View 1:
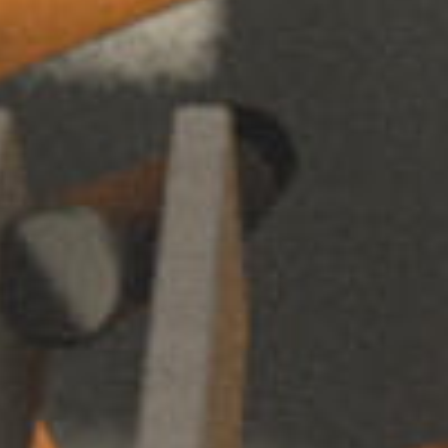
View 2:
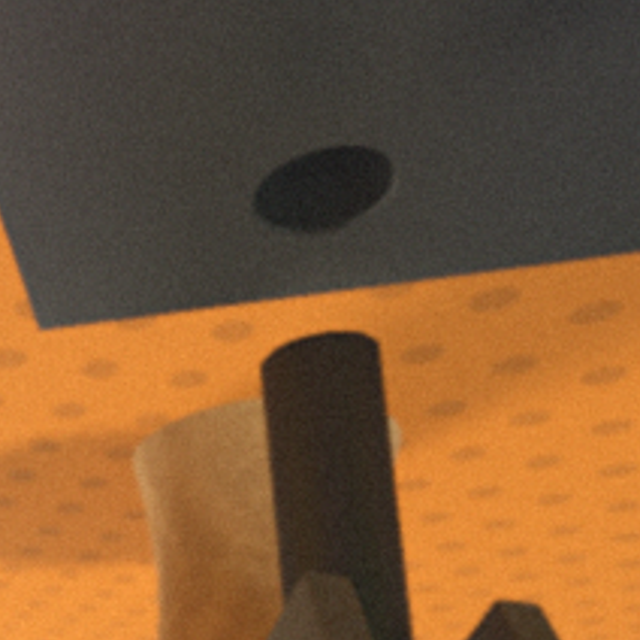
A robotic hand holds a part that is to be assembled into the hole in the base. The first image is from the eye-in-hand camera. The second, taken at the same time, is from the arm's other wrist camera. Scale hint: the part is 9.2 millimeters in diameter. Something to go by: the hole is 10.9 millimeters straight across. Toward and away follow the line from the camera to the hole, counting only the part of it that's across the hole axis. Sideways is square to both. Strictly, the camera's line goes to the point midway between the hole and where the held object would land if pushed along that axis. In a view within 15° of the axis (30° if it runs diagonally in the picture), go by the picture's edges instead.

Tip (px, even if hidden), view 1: (224, 187)
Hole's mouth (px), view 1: (239, 162)
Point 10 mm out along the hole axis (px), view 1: (223, 187)
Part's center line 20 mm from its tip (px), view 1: (156, 223)
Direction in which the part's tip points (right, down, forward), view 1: [0.20, -0.10, 0.98]
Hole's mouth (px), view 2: (323, 193)
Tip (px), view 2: (317, 350)
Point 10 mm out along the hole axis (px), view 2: (330, 298)
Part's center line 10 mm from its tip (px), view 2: (330, 467)
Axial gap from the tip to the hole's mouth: 14.3 mm
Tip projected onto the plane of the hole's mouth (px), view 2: (308, 200)
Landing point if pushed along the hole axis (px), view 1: (247, 152)

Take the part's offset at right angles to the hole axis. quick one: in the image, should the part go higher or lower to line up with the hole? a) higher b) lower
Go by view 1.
b

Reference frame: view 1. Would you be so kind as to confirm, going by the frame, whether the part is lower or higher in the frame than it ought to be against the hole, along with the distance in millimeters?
Higher, 1.0 mm

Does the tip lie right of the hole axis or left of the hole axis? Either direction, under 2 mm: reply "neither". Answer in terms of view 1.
neither

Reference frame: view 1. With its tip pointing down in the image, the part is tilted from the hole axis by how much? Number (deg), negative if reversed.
6.0

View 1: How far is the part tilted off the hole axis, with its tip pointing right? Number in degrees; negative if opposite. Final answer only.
5.8

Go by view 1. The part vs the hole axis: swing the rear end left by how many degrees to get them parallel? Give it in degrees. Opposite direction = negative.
-5.8

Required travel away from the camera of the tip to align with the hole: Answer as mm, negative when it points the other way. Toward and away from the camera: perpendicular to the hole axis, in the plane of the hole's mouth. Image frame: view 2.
-0.5
